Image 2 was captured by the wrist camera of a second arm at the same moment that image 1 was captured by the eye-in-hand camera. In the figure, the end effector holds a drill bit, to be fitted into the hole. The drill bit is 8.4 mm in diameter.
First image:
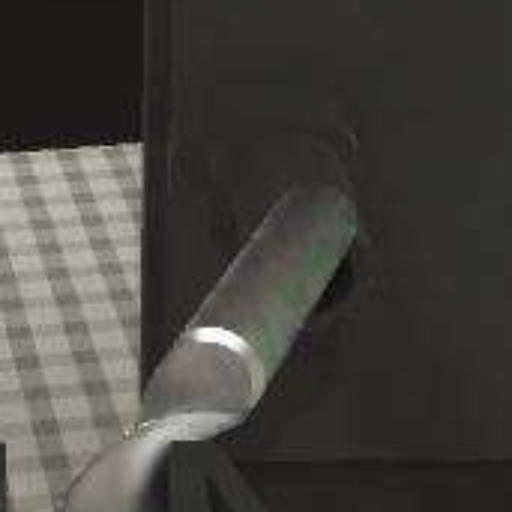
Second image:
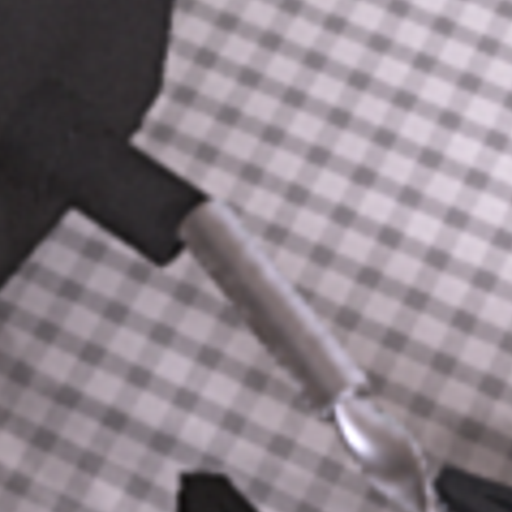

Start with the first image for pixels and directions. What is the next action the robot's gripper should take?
Tilt the drill bit's rear end 18.3 deg to the right and 10.5 deg away from the viewer, pivoting on its leading end. Shift the drill bit 2.0 mm to the left and 7.1 mm away from the viewer. Then slide it straight in.
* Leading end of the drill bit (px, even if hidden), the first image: (317, 219)
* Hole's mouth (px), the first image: (310, 277)
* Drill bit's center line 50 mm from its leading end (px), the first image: (159, 457)
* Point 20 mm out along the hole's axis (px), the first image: (335, 383)
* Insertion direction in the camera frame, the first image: [-0.02, -0.54, 0.84]
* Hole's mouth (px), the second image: (186, 233)
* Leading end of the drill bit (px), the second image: (198, 214)
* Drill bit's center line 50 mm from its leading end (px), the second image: (410, 484)
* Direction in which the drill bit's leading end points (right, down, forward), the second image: [-0.51, -0.76, 0.40]
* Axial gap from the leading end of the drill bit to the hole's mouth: 1.3 mm
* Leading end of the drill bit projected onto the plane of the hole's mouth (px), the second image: (191, 209)
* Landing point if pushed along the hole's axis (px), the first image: (315, 213)
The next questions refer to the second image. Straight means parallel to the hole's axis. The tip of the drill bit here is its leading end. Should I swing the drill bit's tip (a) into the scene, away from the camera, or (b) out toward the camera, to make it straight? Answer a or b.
b
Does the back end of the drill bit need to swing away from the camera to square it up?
Yes
